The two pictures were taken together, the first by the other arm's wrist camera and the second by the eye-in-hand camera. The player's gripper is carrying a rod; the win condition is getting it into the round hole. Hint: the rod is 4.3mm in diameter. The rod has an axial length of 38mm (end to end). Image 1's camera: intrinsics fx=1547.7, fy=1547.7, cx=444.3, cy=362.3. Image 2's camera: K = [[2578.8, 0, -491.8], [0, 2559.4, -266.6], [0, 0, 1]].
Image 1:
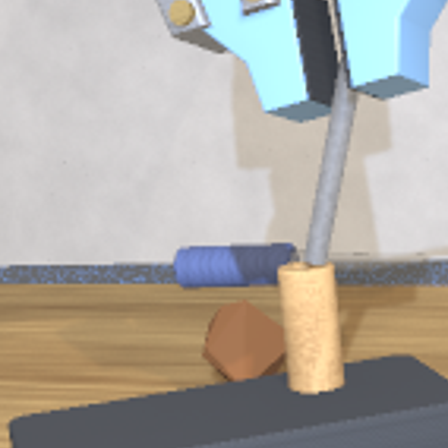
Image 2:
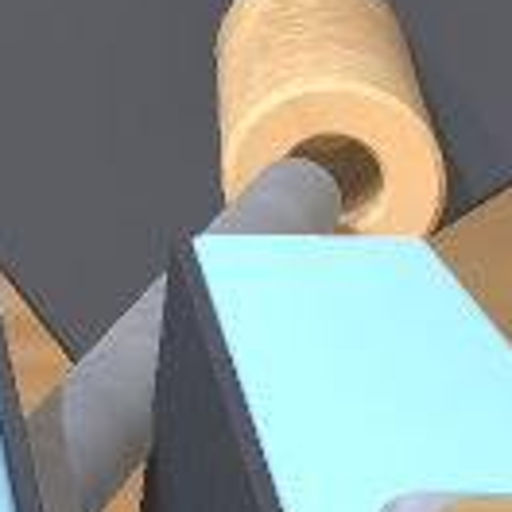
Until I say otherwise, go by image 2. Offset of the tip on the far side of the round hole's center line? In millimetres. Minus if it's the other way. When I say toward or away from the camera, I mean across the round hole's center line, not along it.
+0.3
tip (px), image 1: (314, 261)
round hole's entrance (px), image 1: (305, 266)
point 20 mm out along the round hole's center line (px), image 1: (294, 157)
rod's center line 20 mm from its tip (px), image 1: (334, 156)
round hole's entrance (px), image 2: (333, 184)
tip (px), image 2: (297, 199)
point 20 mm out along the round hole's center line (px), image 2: (361, 341)
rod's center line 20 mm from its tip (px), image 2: (173, 339)
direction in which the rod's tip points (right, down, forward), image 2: [0.52, -0.14, 0.84]
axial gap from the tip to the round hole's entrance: 0.8 mm
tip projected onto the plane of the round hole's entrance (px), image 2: (296, 194)
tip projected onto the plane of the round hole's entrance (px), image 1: (315, 265)

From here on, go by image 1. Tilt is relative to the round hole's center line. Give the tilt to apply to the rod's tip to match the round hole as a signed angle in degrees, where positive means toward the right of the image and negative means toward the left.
+15°

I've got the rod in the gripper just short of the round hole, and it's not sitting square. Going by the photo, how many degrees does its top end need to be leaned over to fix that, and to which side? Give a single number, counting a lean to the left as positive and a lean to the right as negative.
15°

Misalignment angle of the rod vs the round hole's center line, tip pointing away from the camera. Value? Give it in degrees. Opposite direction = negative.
+7
